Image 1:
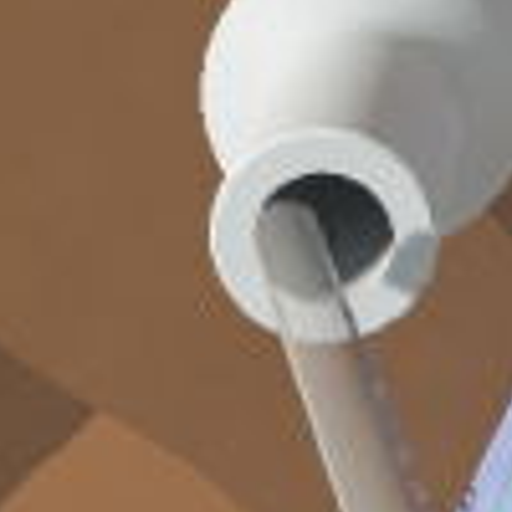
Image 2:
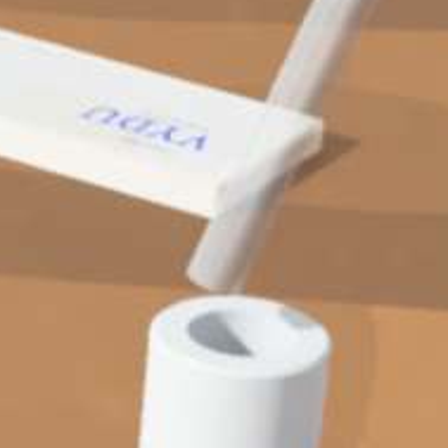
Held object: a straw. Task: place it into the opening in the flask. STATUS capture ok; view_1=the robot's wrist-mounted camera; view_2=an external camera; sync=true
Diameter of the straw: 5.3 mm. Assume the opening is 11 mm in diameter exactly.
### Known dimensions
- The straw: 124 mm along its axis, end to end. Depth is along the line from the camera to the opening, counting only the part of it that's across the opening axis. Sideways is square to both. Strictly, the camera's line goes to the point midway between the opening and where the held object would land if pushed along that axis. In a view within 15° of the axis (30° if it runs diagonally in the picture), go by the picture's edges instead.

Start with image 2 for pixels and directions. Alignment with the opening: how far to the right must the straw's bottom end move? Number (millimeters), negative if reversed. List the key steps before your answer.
Tip at [212, 283], opening at [241, 333]
Gap along the axis ≈ 5.4 mm
Pushed straight in, it lands at [207, 332]
Its miss has a component of 34.4 px to the left
Scale that way ≈ 10.13 px/mm
Offset = 34.4 / 10.13 = 3.4 mm
=> 3.4
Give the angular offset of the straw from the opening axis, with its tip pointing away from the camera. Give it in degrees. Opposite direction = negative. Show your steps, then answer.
If it were straight, the straw would be seen about 66° from end-on
It's seen about 74° from end-on
Its rear end leans 74 - 66 = 8° further from the camera, so its tip points nearer to the camera
=> -8
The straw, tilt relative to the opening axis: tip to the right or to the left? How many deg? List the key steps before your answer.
Tip at [212, 283]
20 mm back along its center line: [298, 101]
If it were straight, that would be at [231, 91]
The difference has a component of 68.0 px to the right
At about 10.54 px/mm, that's 68.0 / 10.54 = 6.5 mm
Its rear end leans asin(6.5 / 20) = 19° that way, so its tip points to the left
=> Left, 19 deg
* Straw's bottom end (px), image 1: [283, 231]
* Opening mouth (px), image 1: [323, 239]
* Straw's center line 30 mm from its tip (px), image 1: [364, 454]
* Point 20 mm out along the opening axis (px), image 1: [295, 331]
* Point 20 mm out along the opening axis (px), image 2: [261, 145]
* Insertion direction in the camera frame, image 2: [-0.09, 0.87, 0.49]
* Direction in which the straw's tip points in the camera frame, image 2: [-0.41, 0.84, 0.35]
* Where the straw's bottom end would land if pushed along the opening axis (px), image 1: [291, 209]
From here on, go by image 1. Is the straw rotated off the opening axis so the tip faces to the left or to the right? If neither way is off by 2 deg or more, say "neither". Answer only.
Left
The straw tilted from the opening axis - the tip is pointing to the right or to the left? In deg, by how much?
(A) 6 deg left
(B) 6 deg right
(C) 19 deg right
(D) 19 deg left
D
